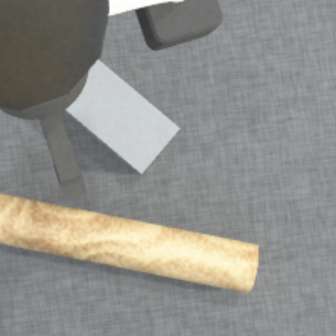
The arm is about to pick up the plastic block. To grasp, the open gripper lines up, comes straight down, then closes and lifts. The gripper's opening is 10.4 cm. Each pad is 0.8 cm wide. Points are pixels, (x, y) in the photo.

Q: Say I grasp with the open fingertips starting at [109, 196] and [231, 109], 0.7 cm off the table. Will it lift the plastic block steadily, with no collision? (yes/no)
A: no
